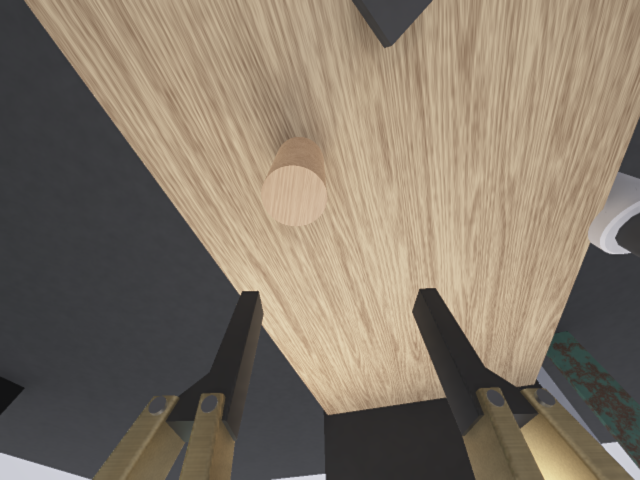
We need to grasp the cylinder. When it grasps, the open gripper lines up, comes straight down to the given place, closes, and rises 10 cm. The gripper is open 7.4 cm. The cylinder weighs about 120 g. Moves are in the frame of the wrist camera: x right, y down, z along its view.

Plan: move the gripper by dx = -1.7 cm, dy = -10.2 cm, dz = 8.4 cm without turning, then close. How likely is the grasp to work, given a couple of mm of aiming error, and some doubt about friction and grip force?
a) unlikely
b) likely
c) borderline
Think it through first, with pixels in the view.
Open fingertips: [265, 153] and [354, 152]
Their height above the table: 6.3 cm
Way in: clear.
The fingers overlap it by 3.0 cm from their tips.
They only catch its edge, so the first finger pushes it aside.
Answer: a
